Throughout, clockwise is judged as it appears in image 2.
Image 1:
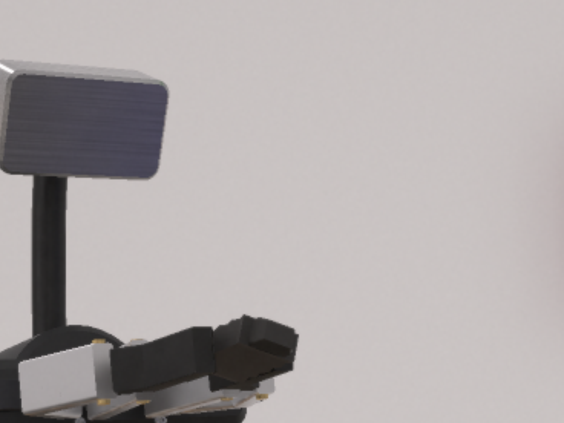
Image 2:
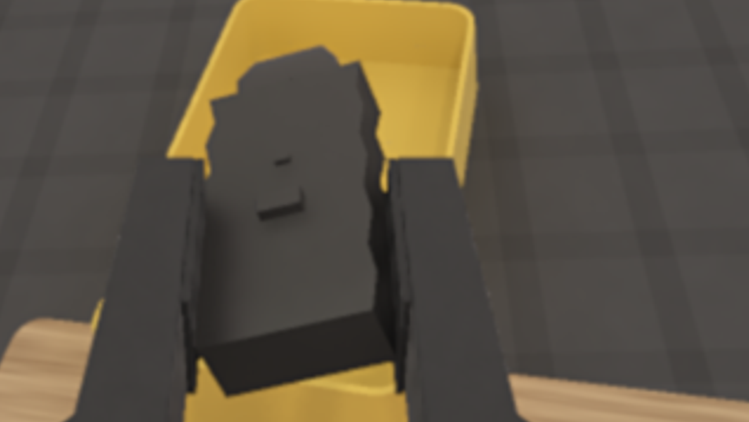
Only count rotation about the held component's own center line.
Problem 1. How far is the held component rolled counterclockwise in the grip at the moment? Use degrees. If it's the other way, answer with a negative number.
19
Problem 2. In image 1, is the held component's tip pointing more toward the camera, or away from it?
Toward
